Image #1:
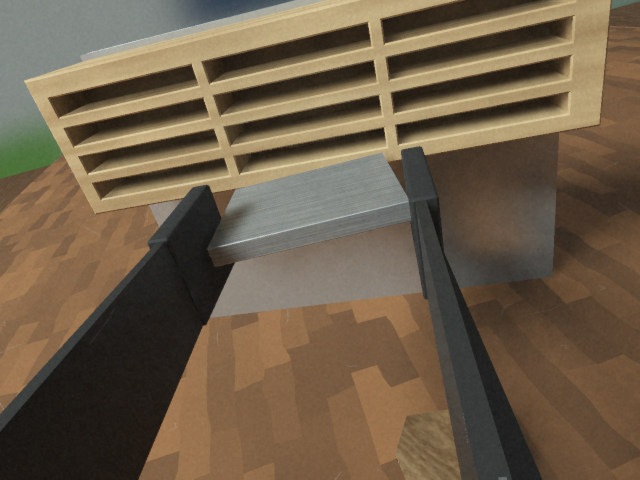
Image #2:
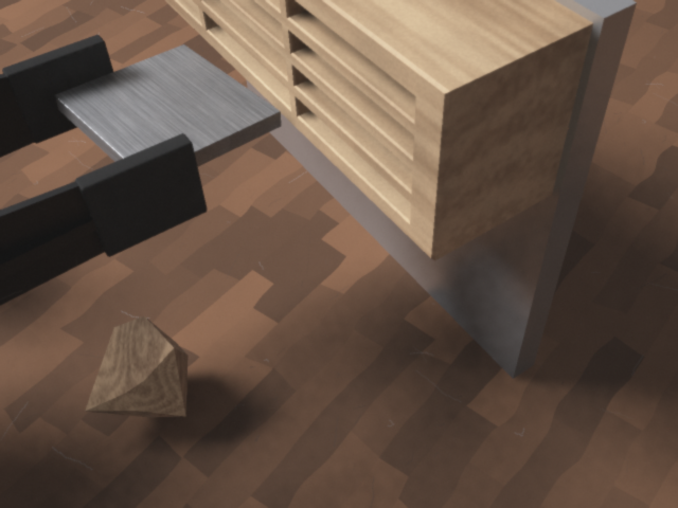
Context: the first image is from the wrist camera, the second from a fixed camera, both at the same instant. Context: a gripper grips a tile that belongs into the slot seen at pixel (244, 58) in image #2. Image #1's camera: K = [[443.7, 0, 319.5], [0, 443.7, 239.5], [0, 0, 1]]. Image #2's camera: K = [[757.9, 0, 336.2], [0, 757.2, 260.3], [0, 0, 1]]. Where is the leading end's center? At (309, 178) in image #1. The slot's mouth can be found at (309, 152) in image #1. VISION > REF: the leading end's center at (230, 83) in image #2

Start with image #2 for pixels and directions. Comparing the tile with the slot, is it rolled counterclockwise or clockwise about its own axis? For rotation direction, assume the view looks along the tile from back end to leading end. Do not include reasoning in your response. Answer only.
Counterclockwise
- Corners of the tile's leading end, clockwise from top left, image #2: (184, 44), (280, 110), (281, 126), (186, 58)
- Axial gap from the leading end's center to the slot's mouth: 6 mm

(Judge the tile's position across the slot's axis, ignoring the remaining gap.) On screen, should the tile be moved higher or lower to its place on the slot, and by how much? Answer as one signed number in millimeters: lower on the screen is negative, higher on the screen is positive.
+5 mm

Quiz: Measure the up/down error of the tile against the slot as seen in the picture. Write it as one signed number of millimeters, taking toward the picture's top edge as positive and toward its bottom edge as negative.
-5 mm
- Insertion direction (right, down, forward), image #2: [0.83, -0.45, 0.34]
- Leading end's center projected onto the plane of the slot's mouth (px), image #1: (311, 172)

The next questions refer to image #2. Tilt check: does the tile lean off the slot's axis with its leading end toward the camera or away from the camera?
Away

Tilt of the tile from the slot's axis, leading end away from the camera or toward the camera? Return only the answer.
Away
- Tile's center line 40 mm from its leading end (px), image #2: (122, 130)
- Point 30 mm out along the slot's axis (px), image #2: (159, 92)
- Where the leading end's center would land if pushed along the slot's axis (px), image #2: (246, 76)
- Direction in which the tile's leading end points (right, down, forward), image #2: [0.75, -0.47, 0.46]

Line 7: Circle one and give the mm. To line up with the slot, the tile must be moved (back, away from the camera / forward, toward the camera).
Forward, toward the camera, 5 mm

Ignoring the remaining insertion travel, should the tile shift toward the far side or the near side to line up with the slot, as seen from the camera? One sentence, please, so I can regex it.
It should shift toward the near side.
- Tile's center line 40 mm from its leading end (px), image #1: (309, 222)
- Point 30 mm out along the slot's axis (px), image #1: (298, 186)

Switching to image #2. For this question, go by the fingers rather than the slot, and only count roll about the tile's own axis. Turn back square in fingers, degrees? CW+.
+2°

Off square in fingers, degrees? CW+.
-2°
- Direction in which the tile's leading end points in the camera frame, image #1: [-0.02, -0.43, 0.90]

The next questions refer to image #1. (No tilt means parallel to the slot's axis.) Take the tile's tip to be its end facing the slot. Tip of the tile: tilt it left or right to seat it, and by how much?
Right by 4°

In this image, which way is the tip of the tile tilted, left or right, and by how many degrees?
Left, 4 degrees
